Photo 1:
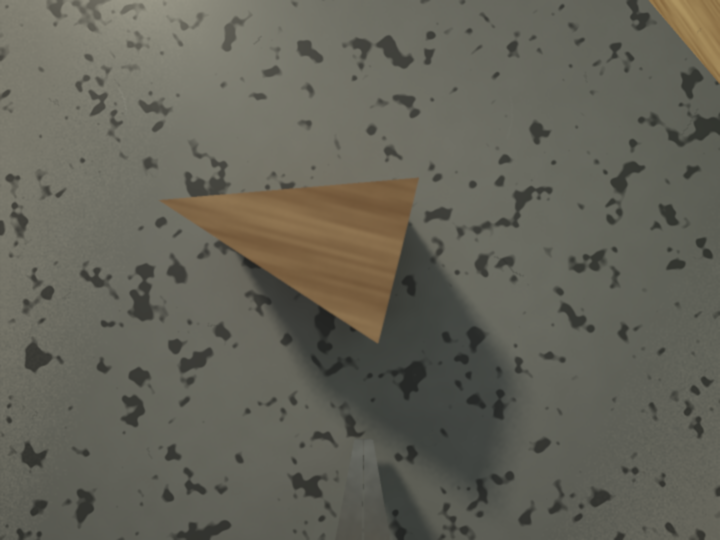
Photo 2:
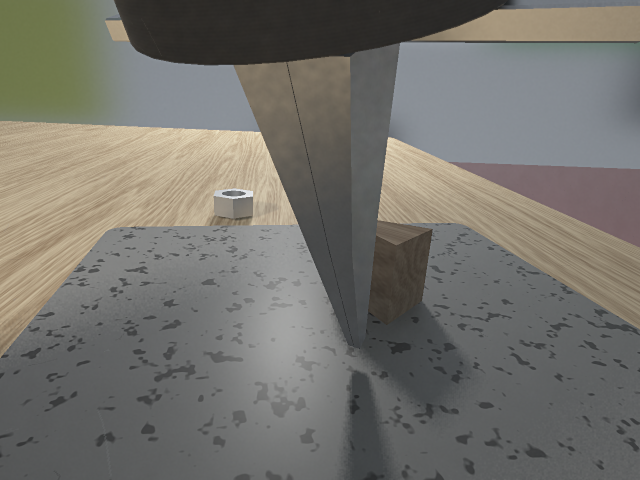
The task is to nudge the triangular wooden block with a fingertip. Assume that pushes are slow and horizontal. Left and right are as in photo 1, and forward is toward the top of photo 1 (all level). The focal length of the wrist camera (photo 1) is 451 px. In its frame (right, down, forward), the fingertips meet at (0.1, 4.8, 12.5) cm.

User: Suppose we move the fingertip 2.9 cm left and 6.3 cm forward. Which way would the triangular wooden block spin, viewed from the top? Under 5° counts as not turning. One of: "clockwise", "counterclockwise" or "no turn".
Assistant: clockwise

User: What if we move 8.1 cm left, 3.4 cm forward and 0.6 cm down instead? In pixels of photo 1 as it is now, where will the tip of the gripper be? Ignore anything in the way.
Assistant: (89, 320)
